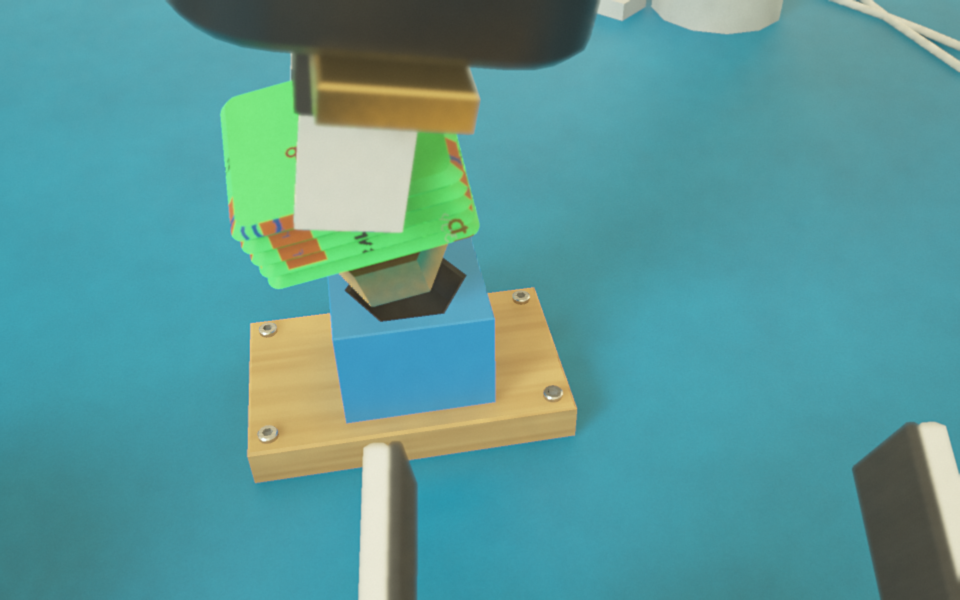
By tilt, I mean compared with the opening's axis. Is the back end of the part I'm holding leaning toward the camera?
Yes.
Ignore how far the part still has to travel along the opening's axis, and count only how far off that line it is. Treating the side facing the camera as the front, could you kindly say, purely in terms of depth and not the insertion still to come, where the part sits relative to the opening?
In front of it
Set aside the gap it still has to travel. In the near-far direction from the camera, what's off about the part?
It's too near the camera.
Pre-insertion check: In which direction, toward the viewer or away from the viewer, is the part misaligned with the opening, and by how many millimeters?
Toward the viewer, 5.0 mm
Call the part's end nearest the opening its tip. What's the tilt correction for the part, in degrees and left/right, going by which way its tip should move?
11° left
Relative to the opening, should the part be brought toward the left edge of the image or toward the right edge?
It should be brought toward the right edge.
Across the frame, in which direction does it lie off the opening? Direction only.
left
